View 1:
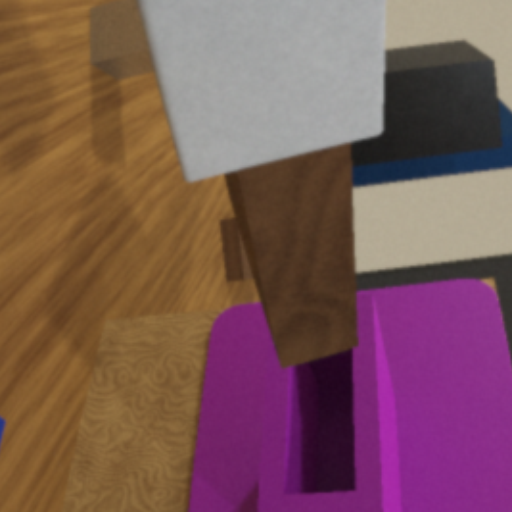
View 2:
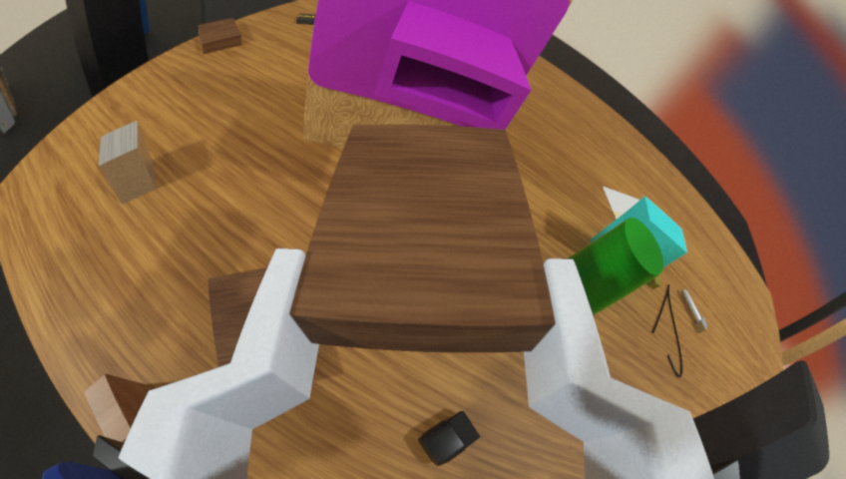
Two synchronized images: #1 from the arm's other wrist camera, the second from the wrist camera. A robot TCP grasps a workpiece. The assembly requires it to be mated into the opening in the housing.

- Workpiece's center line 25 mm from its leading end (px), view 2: (426, 196)
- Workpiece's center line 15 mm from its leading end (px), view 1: (276, 209)
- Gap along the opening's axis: 42 mm
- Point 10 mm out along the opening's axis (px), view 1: (311, 378)
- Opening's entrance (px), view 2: (452, 89)
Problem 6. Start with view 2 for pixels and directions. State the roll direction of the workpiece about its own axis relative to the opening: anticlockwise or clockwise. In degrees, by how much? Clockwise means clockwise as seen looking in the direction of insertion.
18° anticlockwise
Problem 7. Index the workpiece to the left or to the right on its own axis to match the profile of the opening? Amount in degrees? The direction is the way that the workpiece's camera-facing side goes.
18° right
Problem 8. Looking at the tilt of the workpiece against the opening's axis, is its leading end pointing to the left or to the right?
Left
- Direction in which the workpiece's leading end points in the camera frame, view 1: [0.05, 0.68, 0.73]
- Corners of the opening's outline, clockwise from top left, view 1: (291, 319), (351, 313), (355, 490), (283, 494)
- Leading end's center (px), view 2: (428, 143)
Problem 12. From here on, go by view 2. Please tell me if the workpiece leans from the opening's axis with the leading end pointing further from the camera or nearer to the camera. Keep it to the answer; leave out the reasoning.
Further
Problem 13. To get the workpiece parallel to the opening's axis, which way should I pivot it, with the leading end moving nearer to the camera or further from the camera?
Nearer
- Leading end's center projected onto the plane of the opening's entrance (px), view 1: (325, 369)
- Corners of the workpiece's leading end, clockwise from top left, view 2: (353, 124), (505, 129), (498, 165), (358, 160)
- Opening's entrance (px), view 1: (320, 398)
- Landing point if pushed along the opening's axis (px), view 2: (434, 81)
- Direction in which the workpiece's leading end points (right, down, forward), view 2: [0.03, -0.77, 0.64]
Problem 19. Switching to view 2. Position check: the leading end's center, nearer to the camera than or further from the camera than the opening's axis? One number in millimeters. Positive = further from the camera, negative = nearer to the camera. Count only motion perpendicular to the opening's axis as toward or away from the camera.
-4
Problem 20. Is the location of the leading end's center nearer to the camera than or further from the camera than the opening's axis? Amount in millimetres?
4 mm nearer
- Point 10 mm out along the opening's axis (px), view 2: (452, 101)
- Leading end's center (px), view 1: (285, 262)
